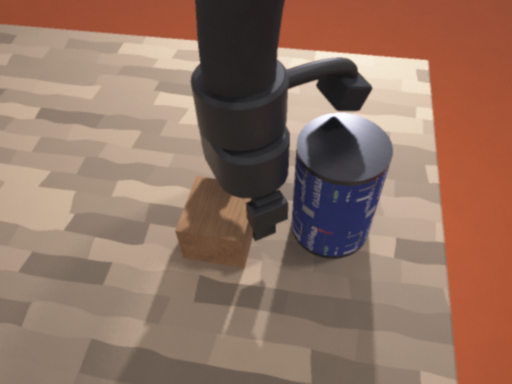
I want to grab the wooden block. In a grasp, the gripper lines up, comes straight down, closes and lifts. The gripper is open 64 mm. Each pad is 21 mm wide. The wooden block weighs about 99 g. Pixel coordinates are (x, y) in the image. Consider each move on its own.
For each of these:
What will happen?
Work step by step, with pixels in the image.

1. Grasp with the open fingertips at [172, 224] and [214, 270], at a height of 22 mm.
Way in: clear.
The fingers overlap it by 23 mm from their tips.
They meet a corner or a slope.
That's too steep for friction to hold.
Answer: It slips out as the fingers close.

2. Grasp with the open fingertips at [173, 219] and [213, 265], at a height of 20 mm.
Way in: clear.
The fingers overlap it by 25 mm from their tips.
They meet a corner or a slope.
That's too steep for friction to hold.
Answer: It slips out as the fingers close.
